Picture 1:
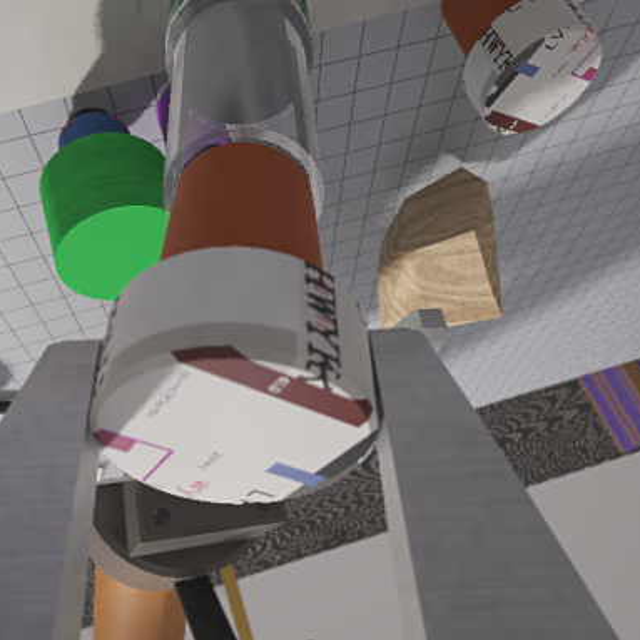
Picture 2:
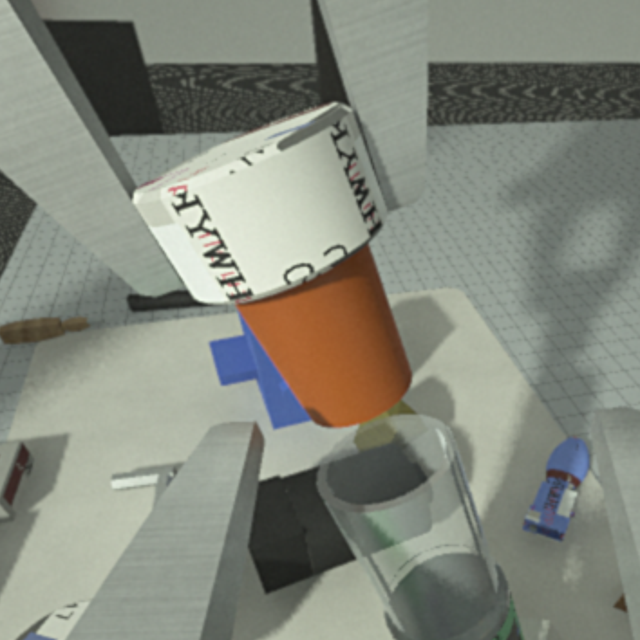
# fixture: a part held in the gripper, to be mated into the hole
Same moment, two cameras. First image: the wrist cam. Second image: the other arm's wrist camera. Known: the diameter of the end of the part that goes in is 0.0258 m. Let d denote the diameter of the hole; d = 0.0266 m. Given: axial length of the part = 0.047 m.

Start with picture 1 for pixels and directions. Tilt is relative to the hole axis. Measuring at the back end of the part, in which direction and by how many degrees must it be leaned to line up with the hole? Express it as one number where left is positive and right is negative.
-3°

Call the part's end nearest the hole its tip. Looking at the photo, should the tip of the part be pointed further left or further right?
It should be pointed further left.

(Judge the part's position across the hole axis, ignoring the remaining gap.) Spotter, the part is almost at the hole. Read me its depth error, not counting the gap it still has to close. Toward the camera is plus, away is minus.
+8.7 mm
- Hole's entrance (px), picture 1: [243, 201]
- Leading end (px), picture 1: [243, 204]
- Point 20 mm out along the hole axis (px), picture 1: [245, 275]
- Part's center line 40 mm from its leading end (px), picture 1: [235, 398]
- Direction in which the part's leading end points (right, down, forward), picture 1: [0.02, -0.82, 0.57]
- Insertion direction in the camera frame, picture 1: [-0.02, -0.82, 0.57]
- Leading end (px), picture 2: [360, 392]
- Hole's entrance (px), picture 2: [385, 459]
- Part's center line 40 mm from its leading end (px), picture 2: [262, 193]
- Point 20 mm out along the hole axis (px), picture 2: [350, 380]
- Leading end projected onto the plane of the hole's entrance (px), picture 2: [379, 436]
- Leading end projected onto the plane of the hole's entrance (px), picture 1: [242, 160]
